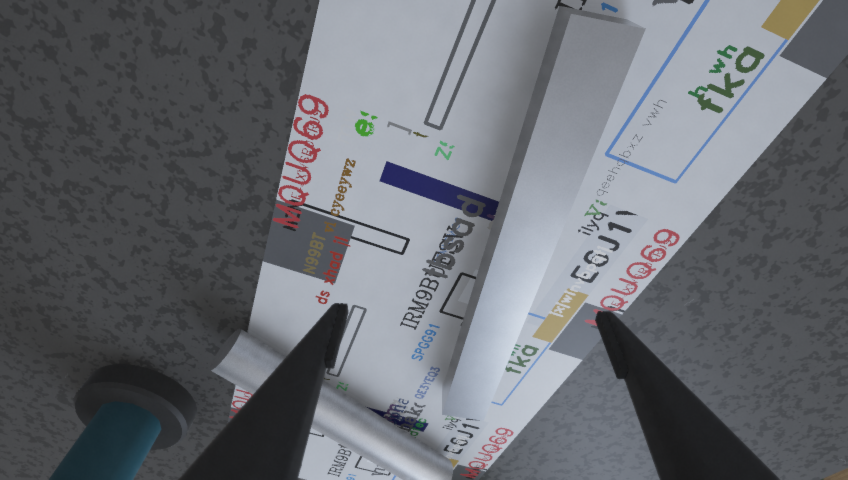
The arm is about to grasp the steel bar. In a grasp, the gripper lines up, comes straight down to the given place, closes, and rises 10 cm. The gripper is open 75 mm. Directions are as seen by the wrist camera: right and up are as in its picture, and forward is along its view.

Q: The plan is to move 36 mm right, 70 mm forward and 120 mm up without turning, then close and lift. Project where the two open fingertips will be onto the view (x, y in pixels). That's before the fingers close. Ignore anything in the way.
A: (451, 24) and (616, 26)

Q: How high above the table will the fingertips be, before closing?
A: 4 mm

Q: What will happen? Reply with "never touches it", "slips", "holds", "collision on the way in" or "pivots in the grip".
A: collision on the way in
